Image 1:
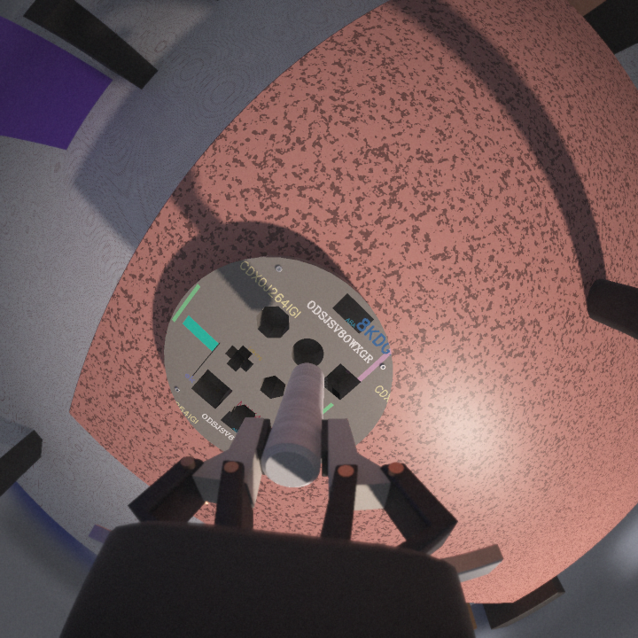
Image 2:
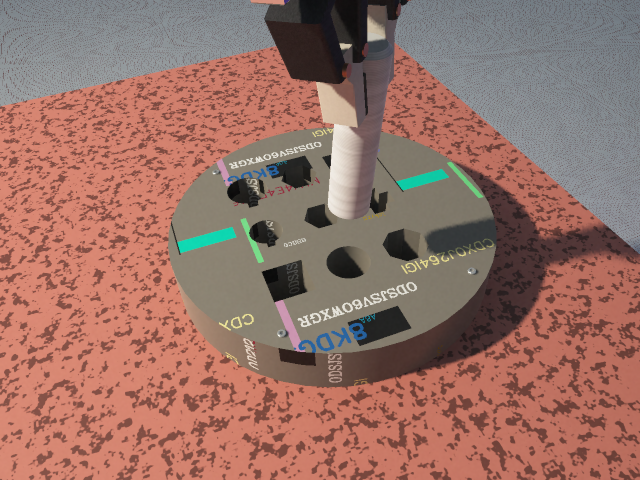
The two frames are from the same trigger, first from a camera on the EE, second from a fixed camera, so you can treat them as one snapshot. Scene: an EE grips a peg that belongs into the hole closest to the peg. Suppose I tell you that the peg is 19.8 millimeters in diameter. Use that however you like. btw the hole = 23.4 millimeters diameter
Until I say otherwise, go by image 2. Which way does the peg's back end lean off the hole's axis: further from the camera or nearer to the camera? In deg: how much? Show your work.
If it were straight, the peg would be seen about 49° from end-on
It's seen about 47° from end-on
Its back end leans 49 - 47 = 2° nearer to the camera, so its tip points further from the camera
So: 2° nearer
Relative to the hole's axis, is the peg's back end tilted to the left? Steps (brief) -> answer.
Tip at (348, 207)
50 mm back along its center line: (358, 118)
If it were straight, that would be at (348, 116)
The difference has a component of 10.4 px to the right
At about 2.44 px/mm, that's 10.4 / 2.44 = 4.3 mm
Its back end leans asin(4.3 / 50) = 5° that way, so its tip points to the left
So: no
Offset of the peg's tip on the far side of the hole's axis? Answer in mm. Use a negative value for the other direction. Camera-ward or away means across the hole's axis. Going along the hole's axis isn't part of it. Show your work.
Image 2: tip at (348, 207), hole at (348, 261)
Image 1: tip at (307, 377), hole at (307, 353)
Let g be the gap along the axis, d the offset away from image 2's camera, and s the offset to the right in image 2
s ≈ 0.0 mm
In image 2 it looks 25.5 mm out along the axis: 0.68 g + 0.73 d = 25.5
In image 1 it looks 2.2 mm across the axis (right is positive): -0.84 d - 0.54 s = 2.2
Solving: g = 40.3 mm, d = -2.6 mm
So: -2.6
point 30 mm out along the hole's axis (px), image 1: (304, 371)
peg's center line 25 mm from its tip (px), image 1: (304, 395)
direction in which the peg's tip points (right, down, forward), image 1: [0.03, -0.17, 0.98]
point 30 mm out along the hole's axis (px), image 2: (348, 219)
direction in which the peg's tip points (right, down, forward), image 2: [-0.05, 0.69, 0.72]
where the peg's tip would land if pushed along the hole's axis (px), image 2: (348, 265)
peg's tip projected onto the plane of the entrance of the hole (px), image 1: (310, 352)
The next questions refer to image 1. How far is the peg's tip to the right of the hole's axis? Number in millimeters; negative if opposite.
2.3
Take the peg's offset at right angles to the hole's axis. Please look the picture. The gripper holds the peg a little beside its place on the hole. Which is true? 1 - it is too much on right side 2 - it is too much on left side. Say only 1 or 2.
1
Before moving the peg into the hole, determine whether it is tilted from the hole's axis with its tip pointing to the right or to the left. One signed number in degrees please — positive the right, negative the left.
1
